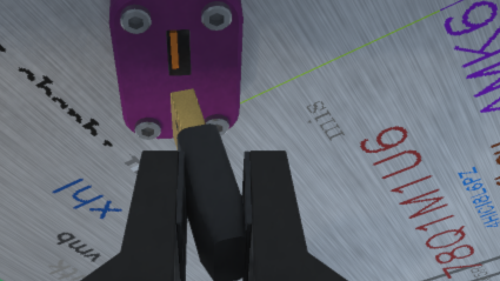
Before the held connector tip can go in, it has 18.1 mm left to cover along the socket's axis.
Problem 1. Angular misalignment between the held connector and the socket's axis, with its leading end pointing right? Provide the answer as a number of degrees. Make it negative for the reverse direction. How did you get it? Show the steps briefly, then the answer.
Leading end at (183, 112)
30 mm back along its center line: (222, 239)
If it were straight, that would be at (189, 244)
The difference has a component of 33.5 px right
At about 6.09 px/mm, that's 33.5 / 6.09 = 5.5 mm
Its back end leans asin(5.5 / 30) = 11° that way, so its leading end points left
Answer: -11

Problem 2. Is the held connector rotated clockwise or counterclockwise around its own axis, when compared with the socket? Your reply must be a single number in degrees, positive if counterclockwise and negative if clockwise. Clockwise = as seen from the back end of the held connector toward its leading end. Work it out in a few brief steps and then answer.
Across its leading end, its midline runs from (171, 114) to (194, 110)
Matched to the socket, that would run from (171, 114) to (194, 110)
So it's rolled about 0°
Answer: 0

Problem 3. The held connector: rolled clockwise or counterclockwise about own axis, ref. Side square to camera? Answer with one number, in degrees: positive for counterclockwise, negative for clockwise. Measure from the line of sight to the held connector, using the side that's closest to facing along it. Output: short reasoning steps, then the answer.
Across its leading end, its midline runs from (171, 114) to (194, 110)
Square to the camera, that would run from (171, 116) to (194, 109)
So it's rolled about 10° clockwise
Answer: -10

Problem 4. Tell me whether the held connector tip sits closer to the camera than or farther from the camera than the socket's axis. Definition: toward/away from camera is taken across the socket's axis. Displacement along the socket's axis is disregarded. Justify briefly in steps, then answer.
Leading end at (183, 112), socket at (178, 53)
Gap along the axis ≈ 18.1 mm
Pushed straight in, it lands at (179, 49)
Its miss has a component of 4.0 px closer to the camera
Scale that way ≈ 3.75 px/mm
Offset = 4.0 / 3.75 = 1.1 mm
Answer: Closer

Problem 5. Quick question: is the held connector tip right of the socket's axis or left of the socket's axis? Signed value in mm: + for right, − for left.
0.2

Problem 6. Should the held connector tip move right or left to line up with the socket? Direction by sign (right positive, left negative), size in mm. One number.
-0.2
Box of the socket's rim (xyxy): [165, 29, 191, 76]
